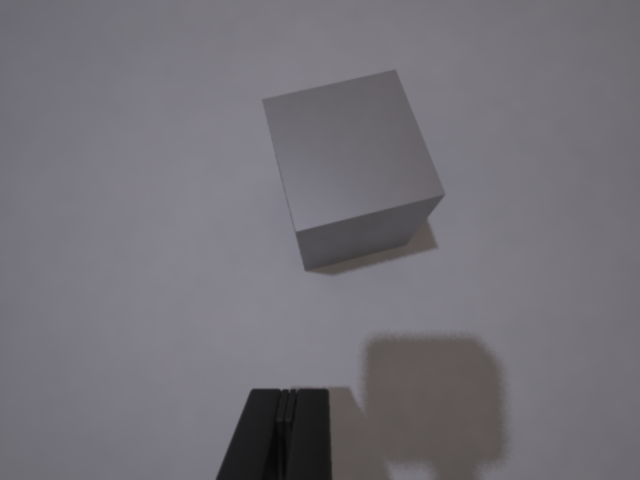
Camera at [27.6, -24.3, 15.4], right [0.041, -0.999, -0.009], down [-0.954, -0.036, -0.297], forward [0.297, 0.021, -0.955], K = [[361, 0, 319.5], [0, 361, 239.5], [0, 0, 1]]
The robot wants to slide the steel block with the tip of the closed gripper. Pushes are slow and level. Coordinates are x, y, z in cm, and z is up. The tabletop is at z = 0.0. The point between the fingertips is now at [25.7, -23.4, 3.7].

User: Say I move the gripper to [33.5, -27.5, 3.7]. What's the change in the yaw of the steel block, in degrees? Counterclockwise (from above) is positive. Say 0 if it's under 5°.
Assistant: 33

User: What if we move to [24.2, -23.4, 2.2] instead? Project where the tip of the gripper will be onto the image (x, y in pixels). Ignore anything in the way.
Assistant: [290, 462]

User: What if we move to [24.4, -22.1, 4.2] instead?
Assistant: [237, 471]
